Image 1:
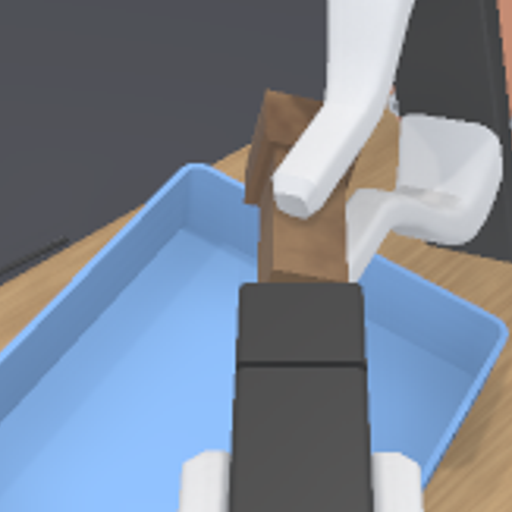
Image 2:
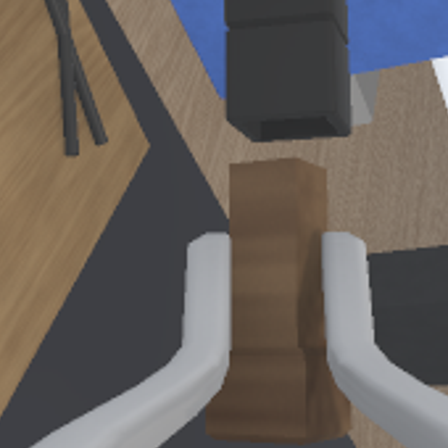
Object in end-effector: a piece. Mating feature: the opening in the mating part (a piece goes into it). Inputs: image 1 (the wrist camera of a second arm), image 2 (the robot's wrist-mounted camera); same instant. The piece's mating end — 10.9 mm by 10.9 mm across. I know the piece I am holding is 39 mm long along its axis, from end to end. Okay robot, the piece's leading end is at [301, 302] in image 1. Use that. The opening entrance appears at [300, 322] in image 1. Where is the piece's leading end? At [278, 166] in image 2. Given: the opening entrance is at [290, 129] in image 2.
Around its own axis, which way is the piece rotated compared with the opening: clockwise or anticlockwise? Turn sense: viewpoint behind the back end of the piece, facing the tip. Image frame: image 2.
Anticlockwise
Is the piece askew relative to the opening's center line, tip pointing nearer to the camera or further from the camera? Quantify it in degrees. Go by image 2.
Nearer, 0.2 deg
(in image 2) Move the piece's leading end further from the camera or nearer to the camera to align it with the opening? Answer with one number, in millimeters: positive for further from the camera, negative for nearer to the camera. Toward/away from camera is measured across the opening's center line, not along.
-0.4
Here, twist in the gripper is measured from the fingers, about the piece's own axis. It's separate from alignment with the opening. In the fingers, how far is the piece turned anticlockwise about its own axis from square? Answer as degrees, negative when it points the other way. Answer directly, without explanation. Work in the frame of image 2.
27.1
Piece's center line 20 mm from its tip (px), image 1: [301, 208]
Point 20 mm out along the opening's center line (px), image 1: [301, 222]
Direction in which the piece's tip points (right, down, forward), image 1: [0.00, 0.74, -0.67]
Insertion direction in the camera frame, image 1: [0.00, 0.75, -0.66]
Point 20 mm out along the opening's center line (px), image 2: [293, 262]
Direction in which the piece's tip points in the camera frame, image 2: [0.00, -0.97, 0.25]
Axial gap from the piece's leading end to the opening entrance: 5.6 mm
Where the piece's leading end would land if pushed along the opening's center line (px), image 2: [278, 129]
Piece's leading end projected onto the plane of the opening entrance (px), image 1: [301, 332]
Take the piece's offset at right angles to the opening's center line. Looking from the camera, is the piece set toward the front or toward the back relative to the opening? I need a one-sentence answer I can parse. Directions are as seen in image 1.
It is set toward the back.
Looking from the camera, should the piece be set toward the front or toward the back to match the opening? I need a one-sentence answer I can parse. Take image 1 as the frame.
It should be set toward the front.
